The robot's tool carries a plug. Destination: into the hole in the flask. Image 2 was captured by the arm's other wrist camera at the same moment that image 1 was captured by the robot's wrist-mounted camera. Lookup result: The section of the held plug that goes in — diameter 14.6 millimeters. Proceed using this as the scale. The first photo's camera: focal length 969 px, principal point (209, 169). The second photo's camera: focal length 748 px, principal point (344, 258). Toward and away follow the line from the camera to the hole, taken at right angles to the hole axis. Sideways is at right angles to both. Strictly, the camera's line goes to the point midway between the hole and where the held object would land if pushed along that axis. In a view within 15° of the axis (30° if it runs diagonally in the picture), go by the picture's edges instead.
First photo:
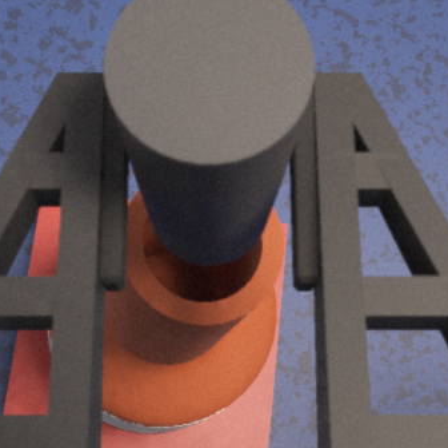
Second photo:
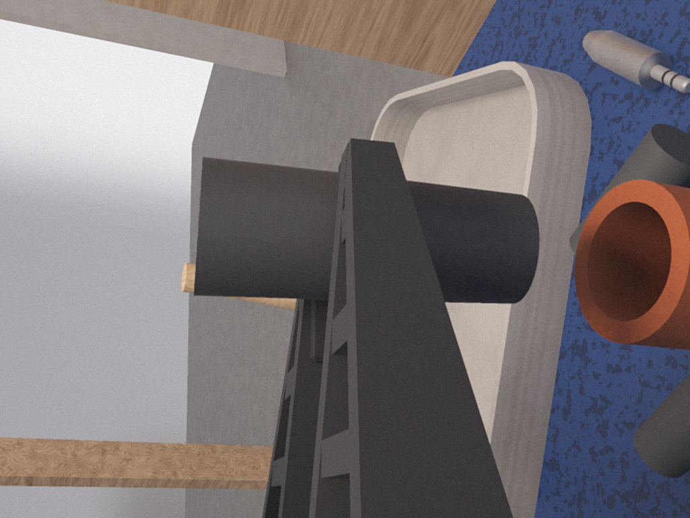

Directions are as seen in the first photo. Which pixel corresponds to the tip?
(209, 205)
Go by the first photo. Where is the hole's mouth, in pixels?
(202, 242)
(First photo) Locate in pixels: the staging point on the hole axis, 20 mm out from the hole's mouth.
(230, 196)
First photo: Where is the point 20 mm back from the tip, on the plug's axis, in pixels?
(209, 145)
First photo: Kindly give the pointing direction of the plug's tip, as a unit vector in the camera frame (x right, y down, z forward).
[0.00, 0.31, 0.95]
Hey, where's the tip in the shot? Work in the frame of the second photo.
(514, 249)
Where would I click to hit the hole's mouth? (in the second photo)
(626, 261)
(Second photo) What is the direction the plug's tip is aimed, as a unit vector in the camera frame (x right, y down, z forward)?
[0.98, 0.06, 0.20]
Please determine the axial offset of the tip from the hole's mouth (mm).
15.5 mm
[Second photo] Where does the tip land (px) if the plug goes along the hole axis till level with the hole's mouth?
(617, 263)
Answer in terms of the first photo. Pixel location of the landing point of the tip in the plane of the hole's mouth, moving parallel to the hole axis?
(190, 240)
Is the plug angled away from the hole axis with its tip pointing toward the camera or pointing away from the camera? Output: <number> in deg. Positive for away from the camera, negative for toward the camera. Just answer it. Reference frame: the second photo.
-8
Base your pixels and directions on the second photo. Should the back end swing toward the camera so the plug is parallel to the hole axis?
yes
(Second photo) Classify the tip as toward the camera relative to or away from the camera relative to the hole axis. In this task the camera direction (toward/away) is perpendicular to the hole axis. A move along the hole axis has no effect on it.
away
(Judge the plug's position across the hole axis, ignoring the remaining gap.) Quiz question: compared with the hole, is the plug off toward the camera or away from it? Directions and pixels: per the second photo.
Away from it
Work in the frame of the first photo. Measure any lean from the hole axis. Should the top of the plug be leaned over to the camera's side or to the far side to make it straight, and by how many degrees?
To the far side, 5 degrees.
